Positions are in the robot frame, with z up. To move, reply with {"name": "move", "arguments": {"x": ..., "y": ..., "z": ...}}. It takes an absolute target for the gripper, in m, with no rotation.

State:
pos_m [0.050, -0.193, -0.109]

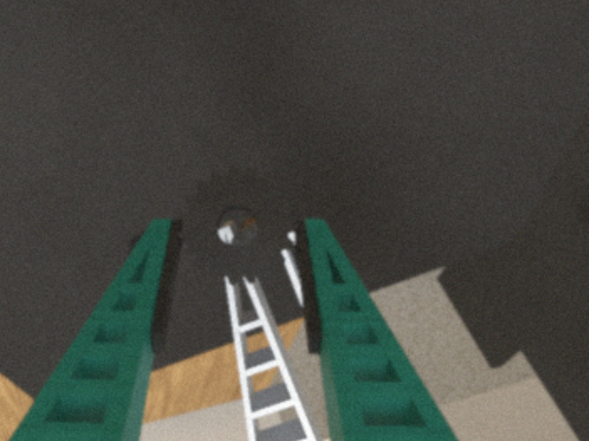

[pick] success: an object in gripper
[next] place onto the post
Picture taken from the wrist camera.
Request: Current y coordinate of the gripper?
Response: -0.193 m
